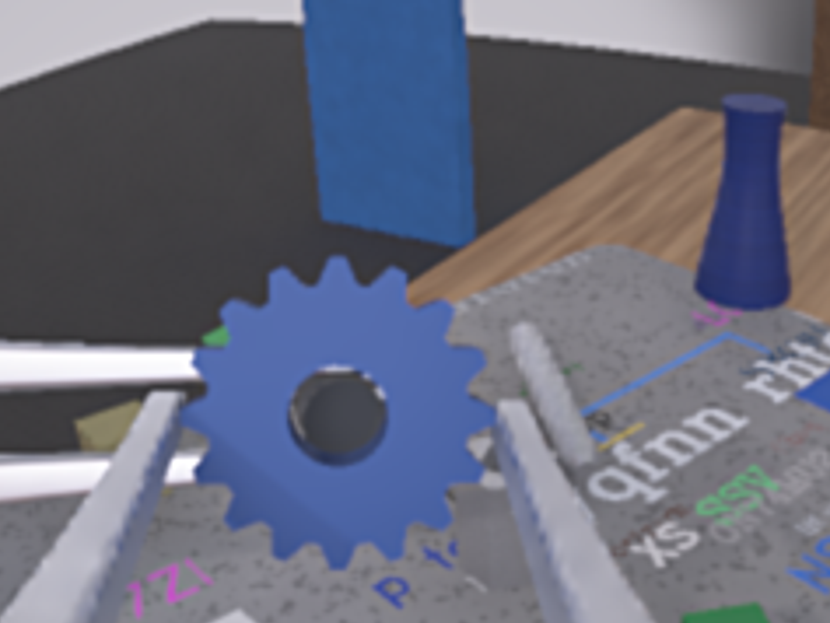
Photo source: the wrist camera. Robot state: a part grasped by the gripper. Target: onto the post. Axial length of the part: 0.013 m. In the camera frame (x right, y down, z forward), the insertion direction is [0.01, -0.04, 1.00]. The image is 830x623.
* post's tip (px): (346, 423)
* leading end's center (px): (338, 407)
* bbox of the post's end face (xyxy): [302, 380, 389, 467]
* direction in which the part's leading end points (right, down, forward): [0.01, -0.10, 1.00]

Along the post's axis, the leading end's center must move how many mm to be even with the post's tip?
Hard to tell when looking along the axis: about 0 to 12 mm. A side view would settle it.
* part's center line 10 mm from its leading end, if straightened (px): (338, 411)
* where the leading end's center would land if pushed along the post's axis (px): (338, 405)

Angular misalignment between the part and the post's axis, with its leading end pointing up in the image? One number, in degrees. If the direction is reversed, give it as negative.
3

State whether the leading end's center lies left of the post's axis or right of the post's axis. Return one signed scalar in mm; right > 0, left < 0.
-1.3

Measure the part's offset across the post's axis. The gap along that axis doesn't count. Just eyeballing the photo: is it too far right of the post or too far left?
It's too far left.

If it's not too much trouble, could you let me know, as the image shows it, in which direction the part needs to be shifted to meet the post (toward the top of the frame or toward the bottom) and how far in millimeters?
Toward the bottom of the frame, 3.0 mm

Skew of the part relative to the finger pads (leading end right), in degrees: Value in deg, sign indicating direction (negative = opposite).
0
